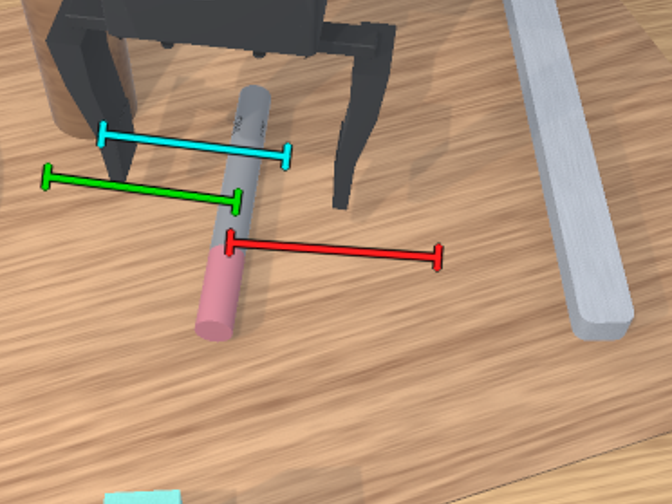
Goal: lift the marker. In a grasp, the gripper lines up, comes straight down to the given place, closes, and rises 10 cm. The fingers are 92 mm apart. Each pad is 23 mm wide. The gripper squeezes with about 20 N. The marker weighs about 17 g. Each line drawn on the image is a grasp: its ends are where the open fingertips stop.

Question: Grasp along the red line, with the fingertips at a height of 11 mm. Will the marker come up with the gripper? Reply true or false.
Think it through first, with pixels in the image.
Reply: Open fingertips: [229, 242] and [437, 257]
Way in: a finger hits the marker at [224, 256].
Answer: false
